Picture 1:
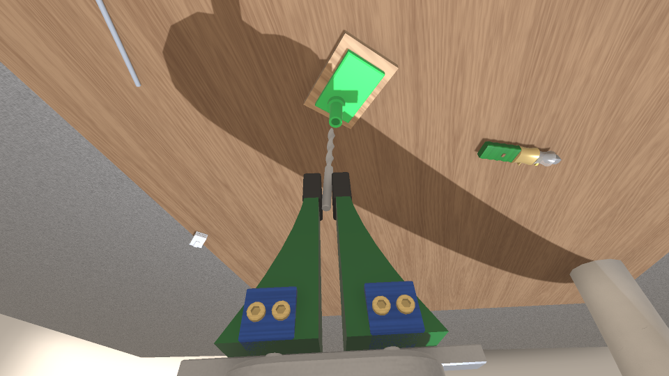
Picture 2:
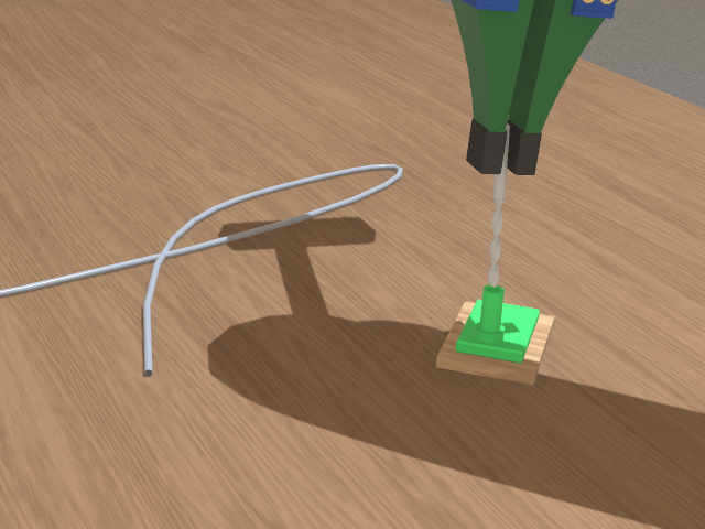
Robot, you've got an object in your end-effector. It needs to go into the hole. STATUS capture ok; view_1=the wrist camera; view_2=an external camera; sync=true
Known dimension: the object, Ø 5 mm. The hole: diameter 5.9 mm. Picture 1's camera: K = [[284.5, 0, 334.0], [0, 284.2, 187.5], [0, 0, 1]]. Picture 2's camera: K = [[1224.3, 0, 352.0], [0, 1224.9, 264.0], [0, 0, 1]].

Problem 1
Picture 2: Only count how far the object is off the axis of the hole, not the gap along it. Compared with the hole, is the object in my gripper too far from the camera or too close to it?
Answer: It's too close to the camera.

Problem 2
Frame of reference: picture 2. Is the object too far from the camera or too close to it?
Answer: Too close to the camera, by 5 mm.

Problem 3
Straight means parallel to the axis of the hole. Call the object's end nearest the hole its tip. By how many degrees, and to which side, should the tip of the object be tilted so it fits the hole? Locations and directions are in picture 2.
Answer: 1.7° to the left

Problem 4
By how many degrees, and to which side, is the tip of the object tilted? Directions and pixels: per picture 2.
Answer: 1.7° to the right

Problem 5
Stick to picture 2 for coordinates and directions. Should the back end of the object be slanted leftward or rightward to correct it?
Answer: It should be slanted rightward.

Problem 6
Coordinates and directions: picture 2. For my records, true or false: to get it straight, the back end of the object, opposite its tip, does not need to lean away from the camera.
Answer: True

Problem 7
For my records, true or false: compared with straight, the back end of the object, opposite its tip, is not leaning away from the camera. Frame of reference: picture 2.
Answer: False

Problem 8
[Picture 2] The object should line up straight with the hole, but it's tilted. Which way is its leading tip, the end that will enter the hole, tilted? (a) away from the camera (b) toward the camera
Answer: b
